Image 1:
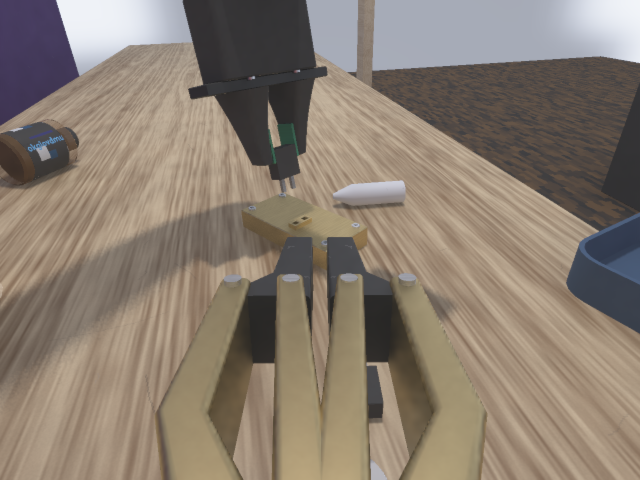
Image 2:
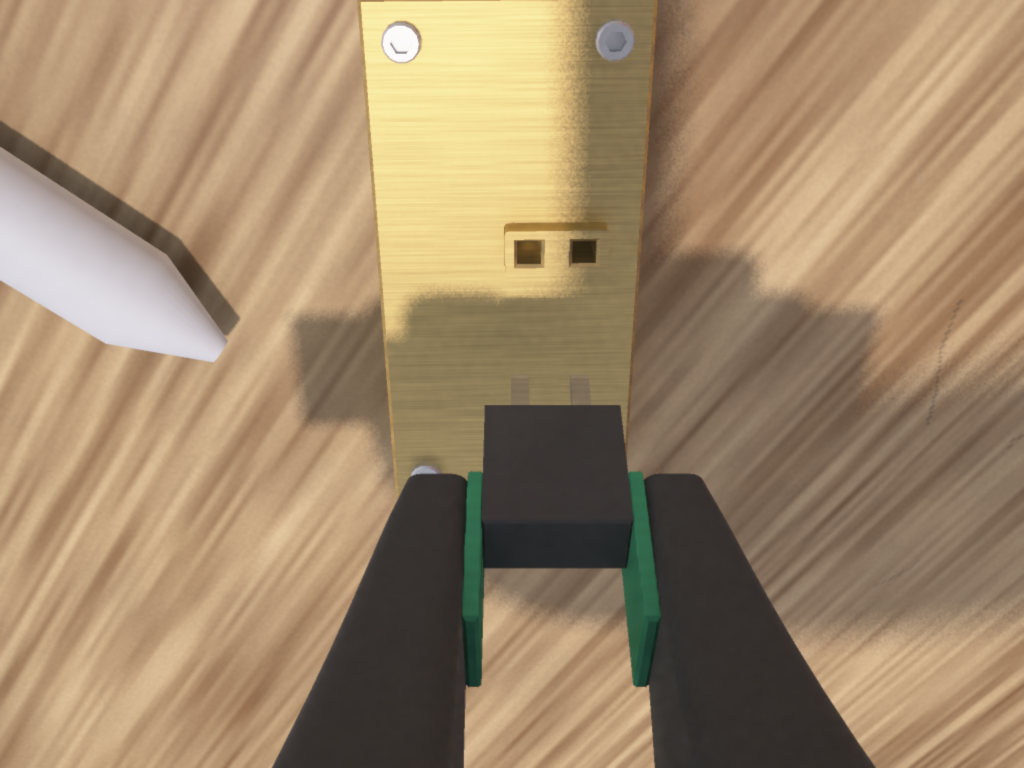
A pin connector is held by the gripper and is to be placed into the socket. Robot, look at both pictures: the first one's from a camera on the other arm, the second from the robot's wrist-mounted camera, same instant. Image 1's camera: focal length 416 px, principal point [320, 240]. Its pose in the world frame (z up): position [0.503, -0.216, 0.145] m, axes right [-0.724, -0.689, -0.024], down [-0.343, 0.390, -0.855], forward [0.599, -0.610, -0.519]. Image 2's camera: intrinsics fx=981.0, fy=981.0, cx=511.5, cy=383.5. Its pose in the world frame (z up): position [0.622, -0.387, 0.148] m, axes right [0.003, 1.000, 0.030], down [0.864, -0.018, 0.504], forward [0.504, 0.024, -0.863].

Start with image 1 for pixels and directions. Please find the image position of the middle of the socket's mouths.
[300, 220]
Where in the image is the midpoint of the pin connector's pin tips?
[288, 190]
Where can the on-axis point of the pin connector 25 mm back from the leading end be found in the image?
[281, 151]
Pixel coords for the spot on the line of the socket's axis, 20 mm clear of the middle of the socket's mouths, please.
[298, 191]
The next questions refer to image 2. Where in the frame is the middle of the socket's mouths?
[556, 253]
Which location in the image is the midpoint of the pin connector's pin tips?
[549, 380]
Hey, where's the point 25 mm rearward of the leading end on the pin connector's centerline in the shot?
[555, 527]
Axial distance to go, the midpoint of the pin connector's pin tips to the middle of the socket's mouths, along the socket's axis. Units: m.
0.0172 m
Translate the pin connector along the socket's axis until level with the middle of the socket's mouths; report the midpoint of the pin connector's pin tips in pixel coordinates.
[542, 323]
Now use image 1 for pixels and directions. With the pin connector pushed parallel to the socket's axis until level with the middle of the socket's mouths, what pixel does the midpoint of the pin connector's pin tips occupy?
[290, 213]
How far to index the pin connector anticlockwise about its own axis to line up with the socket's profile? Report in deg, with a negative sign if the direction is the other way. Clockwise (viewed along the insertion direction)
0.0
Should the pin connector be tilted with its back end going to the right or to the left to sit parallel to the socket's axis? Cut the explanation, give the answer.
Right
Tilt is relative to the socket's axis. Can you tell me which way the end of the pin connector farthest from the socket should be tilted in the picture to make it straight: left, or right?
Right
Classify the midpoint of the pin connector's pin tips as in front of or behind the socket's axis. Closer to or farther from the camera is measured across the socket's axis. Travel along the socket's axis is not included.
Behind
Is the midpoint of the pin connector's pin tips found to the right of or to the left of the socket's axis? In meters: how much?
Left, 0.0060 m
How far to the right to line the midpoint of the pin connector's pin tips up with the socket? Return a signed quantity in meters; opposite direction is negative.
0.0060
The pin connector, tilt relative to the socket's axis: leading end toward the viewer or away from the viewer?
Toward
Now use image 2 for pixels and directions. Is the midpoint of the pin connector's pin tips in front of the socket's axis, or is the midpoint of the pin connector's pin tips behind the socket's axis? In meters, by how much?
Behind, 0.0108 m
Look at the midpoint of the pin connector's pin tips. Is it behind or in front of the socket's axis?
Behind
